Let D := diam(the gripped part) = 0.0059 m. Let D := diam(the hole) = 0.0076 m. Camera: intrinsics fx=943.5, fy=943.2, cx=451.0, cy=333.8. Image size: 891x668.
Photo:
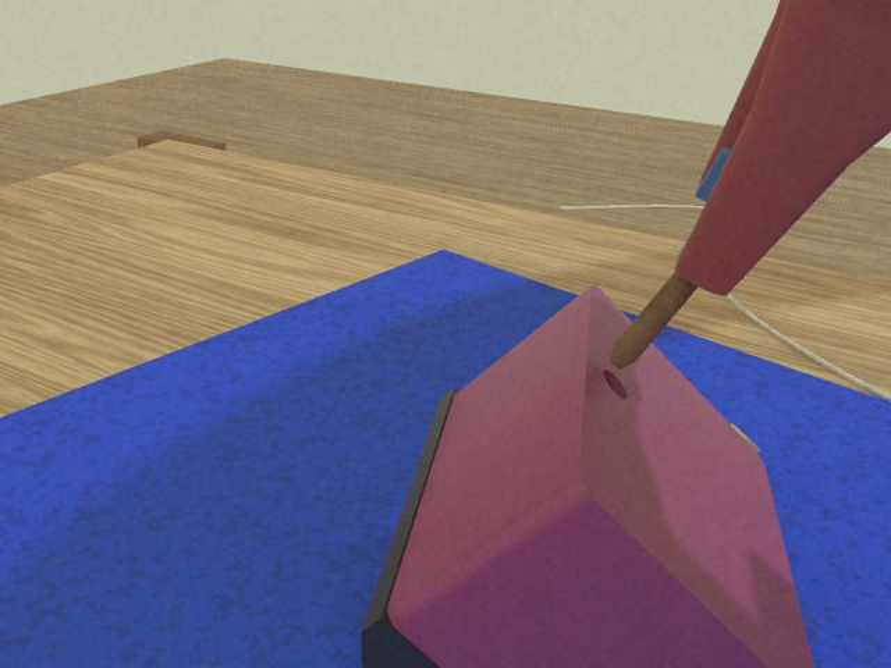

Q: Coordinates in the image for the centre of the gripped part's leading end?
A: [615, 364]
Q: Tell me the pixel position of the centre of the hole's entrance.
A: [615, 384]
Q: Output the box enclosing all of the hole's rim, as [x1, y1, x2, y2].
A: [603, 369, 627, 399]
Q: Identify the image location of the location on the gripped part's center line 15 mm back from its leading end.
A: [660, 310]
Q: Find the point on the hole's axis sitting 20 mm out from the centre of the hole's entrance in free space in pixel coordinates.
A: [690, 329]
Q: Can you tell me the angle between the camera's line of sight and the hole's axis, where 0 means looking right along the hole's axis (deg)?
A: 72°
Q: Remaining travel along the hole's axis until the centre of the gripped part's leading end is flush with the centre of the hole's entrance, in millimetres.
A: 2.0 mm
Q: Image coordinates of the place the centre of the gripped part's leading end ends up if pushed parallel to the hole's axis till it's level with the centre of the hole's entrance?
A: [608, 369]
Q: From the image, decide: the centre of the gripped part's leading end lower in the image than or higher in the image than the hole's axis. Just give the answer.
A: higher
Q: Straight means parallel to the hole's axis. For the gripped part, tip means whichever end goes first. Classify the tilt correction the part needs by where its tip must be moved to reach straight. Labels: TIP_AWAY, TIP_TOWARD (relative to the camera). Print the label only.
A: TIP_AWAY
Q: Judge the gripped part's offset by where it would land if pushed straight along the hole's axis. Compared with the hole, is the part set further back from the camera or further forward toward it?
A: Further back
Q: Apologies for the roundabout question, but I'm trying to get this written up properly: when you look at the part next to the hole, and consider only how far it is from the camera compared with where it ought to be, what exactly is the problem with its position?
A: It's too far from the camera
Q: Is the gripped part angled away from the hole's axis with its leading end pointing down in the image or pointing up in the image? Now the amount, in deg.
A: down, 13°
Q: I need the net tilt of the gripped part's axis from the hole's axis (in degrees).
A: 25°
